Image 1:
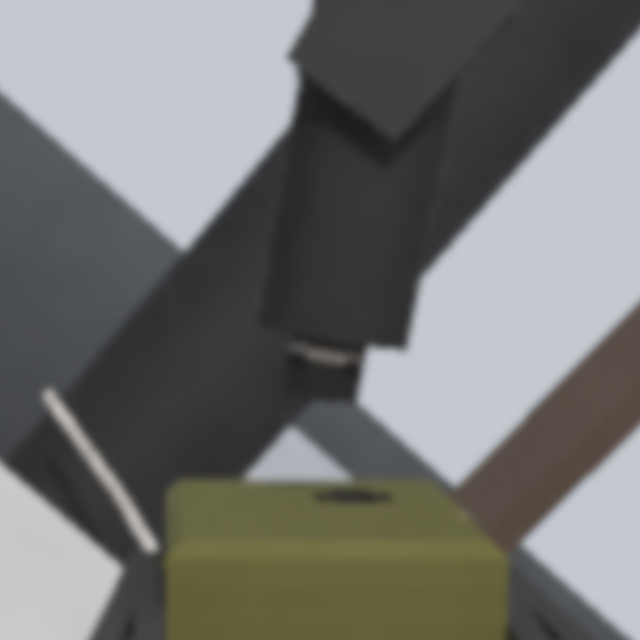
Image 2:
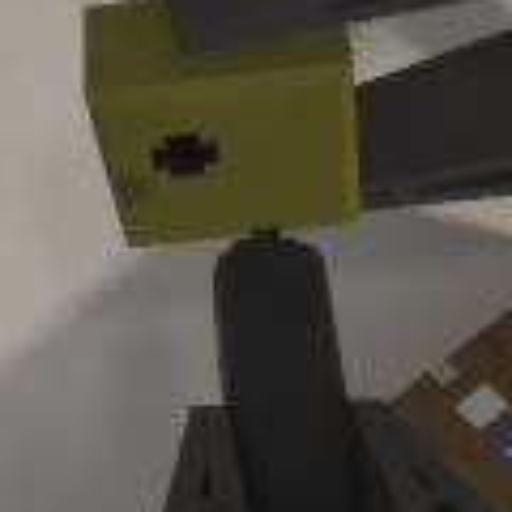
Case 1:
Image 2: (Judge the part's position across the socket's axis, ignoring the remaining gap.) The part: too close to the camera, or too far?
Too far
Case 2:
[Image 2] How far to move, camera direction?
4 mm toward the camera.
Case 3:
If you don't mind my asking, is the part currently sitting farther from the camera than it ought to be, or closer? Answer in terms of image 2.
farther
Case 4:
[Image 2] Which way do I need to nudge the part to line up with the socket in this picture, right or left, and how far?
Left, 9 mm
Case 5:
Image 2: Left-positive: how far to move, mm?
9 mm
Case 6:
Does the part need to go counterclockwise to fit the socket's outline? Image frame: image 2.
Yes
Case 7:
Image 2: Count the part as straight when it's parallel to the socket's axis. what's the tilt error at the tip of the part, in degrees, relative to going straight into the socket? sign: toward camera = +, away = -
-9.5°
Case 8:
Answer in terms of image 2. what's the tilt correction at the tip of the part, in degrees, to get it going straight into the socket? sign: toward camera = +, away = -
+9.5°
